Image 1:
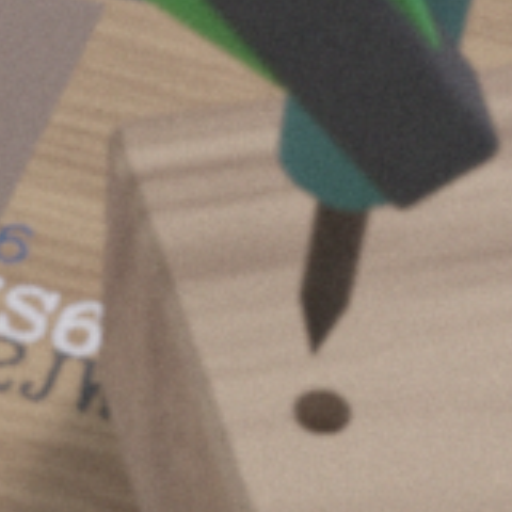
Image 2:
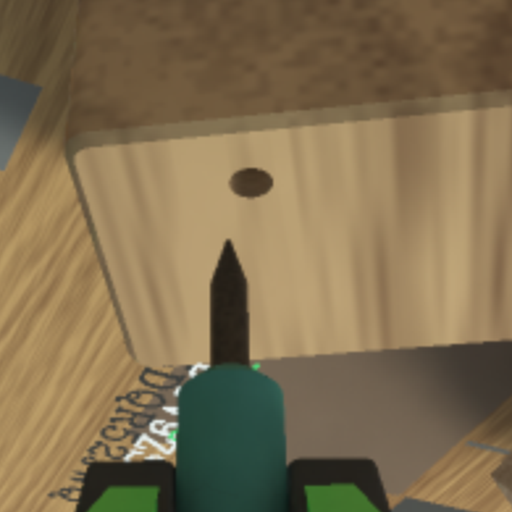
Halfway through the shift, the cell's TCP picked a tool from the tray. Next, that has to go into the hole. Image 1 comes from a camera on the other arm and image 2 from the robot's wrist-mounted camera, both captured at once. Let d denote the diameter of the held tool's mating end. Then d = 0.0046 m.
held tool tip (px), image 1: (313,352)
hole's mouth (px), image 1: (322,411)
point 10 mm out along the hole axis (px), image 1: (337,341)
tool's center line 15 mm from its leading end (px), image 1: (338,228)
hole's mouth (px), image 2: (251,183)
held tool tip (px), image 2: (228,241)
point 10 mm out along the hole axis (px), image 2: (252,242)
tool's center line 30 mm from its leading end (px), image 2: (231,455)
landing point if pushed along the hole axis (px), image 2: (227,167)
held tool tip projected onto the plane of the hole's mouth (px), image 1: (295,439)

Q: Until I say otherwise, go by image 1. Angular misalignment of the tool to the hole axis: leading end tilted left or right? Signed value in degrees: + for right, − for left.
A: 0

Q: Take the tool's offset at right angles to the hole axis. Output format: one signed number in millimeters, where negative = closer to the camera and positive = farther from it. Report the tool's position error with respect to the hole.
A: -4

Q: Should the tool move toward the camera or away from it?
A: away
